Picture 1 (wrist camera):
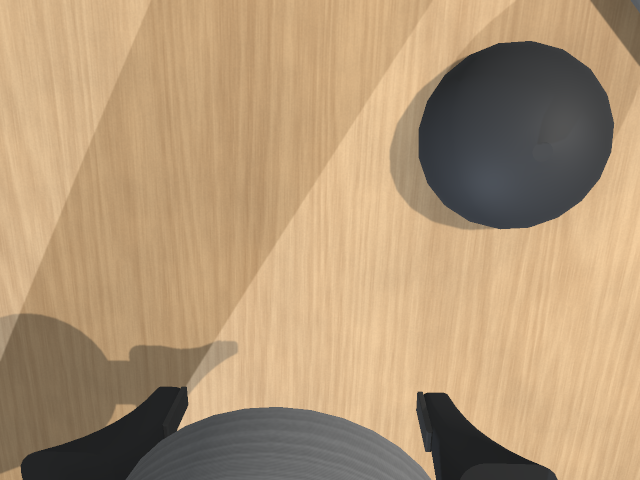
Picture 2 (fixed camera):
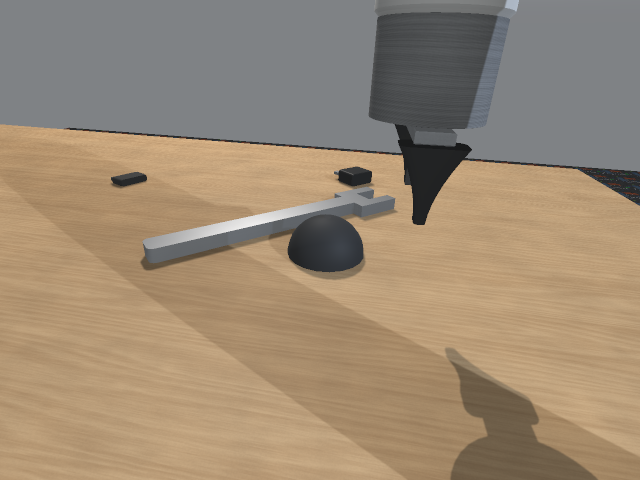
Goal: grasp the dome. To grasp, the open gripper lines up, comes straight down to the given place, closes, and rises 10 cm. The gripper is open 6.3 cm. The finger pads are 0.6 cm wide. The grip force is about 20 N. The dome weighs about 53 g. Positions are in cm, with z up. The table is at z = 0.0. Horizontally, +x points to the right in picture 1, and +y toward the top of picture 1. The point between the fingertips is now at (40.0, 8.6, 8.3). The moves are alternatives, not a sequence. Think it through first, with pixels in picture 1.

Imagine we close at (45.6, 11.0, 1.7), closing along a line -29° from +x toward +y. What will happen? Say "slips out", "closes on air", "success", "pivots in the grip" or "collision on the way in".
Open fingertips: (390, 202) and (530, 281)
Their height above the table: 1.7 cm
Way in: clear.
Between the pads: nothing. They close 0.8 cm to the side of it.
Answer: closes on air

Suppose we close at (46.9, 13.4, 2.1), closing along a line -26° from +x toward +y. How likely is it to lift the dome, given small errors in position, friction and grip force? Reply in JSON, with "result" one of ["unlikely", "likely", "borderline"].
Open fingertips: (429, 142) and (583, 219)
Their height above the table: 2.1 cm
Way in: clear.
The fingers overlap it by 1.2 cm from their tips.
They meet a corner or a slope.
That's too steep for friction to hold.
Answer: {"result": "unlikely"}
